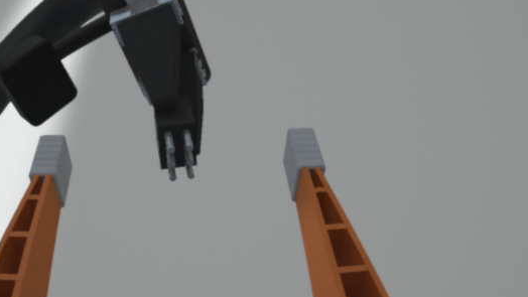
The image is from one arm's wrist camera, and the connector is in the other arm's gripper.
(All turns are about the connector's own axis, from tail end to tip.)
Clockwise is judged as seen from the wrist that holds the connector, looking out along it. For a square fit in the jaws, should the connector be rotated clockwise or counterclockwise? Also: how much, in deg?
Clockwise, 16.8°

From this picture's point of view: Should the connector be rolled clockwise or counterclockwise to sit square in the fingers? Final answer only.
Counterclockwise
